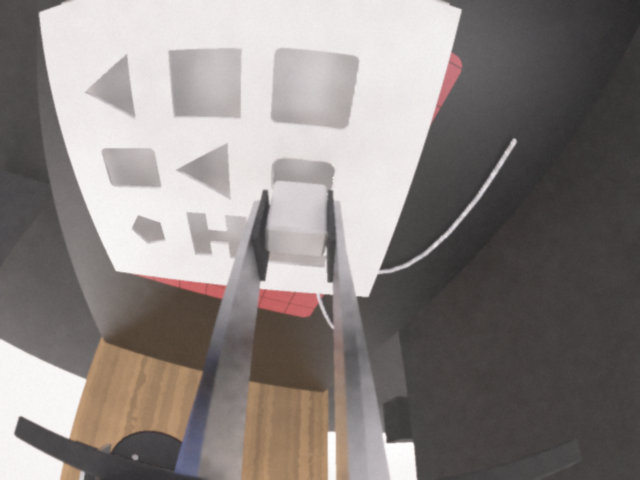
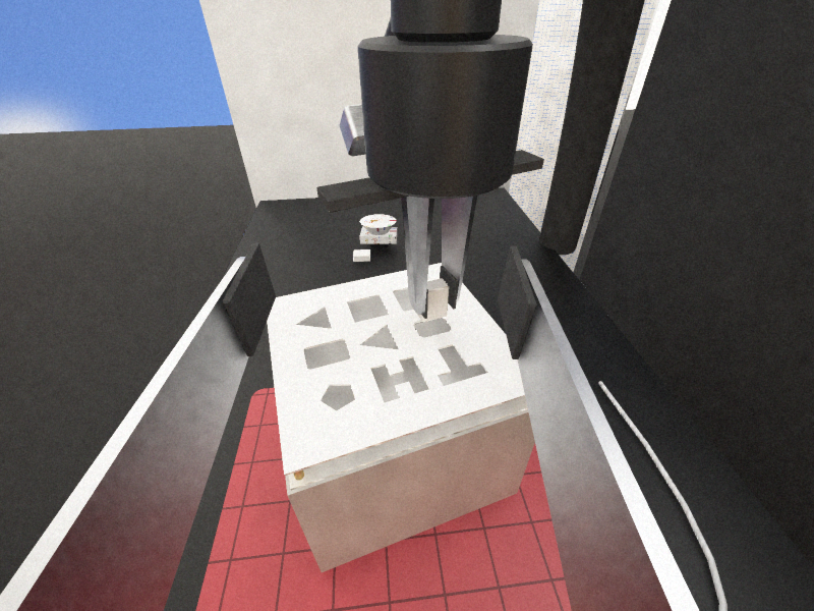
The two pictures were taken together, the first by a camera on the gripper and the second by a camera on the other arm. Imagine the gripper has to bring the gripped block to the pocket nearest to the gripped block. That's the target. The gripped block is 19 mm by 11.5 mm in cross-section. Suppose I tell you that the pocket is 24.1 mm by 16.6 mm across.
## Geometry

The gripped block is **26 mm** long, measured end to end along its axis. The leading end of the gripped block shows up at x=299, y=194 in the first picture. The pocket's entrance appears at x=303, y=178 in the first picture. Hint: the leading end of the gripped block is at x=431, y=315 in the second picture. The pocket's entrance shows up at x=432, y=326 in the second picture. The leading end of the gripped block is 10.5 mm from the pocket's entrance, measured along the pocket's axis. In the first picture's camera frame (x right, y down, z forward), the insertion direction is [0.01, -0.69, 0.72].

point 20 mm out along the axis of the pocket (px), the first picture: x=301, y=210
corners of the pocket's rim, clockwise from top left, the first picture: x=274, y=158, x=336, y=164, x=330, y=198, x=272, y=193
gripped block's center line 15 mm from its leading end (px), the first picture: x=297, y=220
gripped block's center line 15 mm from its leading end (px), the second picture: x=432, y=298
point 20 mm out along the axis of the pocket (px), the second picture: x=433, y=304
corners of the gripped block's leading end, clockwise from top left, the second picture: x=418, y=313, x=440, y=308, x=446, y=316, x=423, y=322
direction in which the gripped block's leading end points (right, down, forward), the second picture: [0.01, 0.79, 0.62]
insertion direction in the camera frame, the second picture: [0.01, 0.79, 0.62]
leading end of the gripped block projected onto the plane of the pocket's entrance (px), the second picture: x=431, y=326
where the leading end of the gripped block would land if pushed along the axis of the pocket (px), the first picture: x=301, y=178

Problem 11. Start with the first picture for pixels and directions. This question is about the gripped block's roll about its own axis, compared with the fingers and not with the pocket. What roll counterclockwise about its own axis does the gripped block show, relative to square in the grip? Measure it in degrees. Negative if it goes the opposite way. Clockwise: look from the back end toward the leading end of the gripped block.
-6

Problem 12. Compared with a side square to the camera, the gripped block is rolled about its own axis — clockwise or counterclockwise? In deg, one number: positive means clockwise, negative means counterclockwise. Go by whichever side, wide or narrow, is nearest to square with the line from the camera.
1

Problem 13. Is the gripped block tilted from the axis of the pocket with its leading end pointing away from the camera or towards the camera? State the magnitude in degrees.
0°

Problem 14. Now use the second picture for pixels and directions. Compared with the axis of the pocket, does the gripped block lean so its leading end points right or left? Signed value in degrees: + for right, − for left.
0
